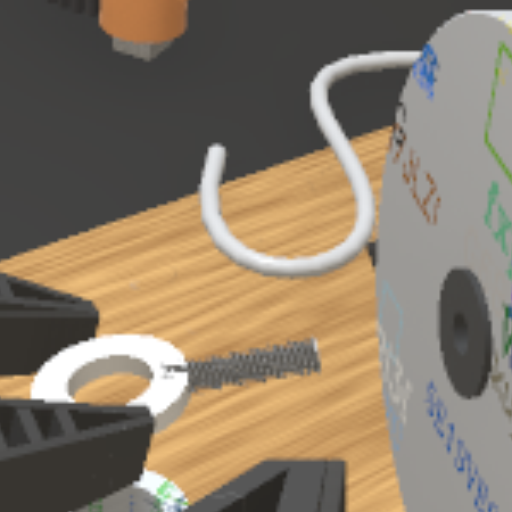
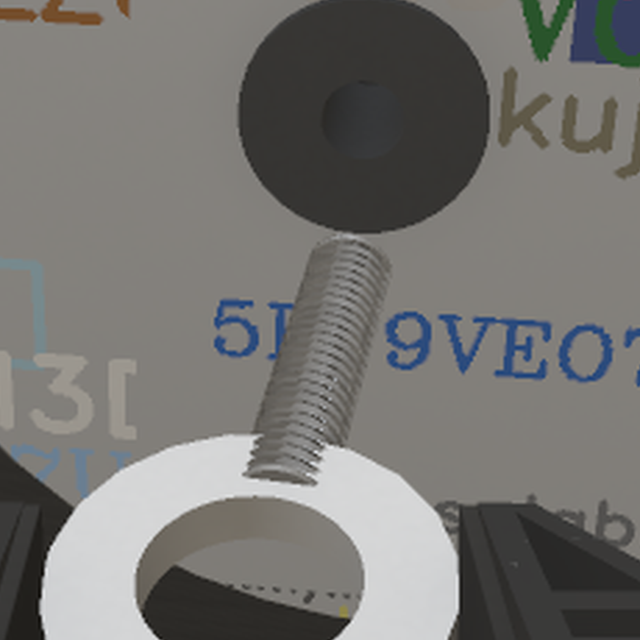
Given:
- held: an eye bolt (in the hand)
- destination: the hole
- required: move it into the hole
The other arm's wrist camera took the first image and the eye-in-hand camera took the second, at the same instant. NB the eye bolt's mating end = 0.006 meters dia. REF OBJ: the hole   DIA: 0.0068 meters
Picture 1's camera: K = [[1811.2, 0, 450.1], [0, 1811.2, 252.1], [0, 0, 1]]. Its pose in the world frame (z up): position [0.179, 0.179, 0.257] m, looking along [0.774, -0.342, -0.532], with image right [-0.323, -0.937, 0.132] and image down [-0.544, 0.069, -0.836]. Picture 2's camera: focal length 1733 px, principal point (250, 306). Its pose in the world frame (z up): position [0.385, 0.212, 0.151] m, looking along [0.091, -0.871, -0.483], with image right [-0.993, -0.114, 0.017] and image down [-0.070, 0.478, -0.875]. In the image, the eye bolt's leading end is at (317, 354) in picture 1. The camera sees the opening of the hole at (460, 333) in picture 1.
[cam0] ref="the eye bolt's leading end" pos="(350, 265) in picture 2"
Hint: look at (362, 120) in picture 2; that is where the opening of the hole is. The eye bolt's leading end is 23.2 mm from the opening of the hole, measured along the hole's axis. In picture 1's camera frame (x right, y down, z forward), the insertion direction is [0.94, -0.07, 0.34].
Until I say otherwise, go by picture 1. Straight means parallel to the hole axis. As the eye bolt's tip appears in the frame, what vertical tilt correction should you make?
Tip tilted down

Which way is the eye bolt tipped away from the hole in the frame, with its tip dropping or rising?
rising

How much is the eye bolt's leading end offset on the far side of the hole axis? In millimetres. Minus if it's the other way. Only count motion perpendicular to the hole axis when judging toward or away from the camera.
0.3

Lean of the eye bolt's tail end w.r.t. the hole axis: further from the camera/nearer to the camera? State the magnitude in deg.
12° further

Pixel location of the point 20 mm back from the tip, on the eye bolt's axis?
(186, 377)

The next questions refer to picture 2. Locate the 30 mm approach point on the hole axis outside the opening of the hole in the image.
(336, 296)

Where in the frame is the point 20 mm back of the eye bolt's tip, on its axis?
(291, 463)

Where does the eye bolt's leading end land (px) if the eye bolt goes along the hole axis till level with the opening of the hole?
(368, 135)

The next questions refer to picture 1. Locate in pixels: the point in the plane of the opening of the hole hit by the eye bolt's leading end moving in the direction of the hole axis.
(460, 341)

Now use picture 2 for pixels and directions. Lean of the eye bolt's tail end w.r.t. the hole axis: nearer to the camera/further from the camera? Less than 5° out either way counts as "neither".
further

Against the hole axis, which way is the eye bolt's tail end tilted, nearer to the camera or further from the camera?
further
